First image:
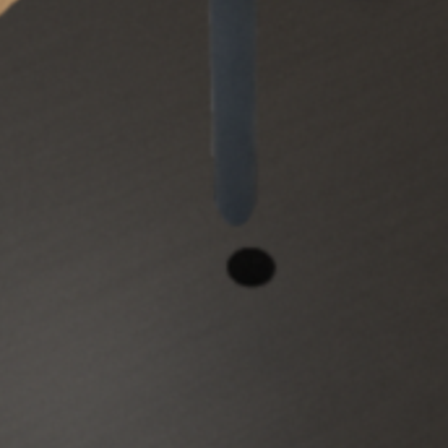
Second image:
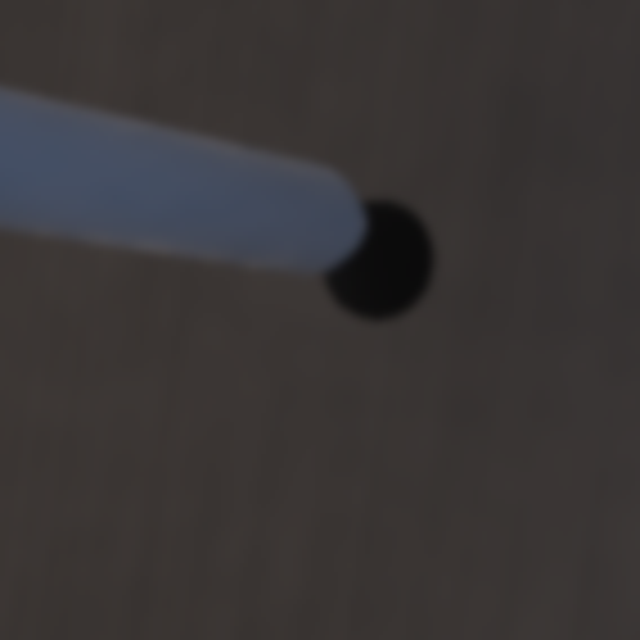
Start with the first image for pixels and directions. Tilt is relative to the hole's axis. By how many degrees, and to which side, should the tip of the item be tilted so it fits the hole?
3° to the left

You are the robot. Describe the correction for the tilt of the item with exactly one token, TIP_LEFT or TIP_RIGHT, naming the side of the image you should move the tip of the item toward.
TIP_LEFT

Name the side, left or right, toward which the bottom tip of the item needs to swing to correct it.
left

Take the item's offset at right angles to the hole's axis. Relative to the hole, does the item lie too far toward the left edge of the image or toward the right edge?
It lies too far toward the left edge.
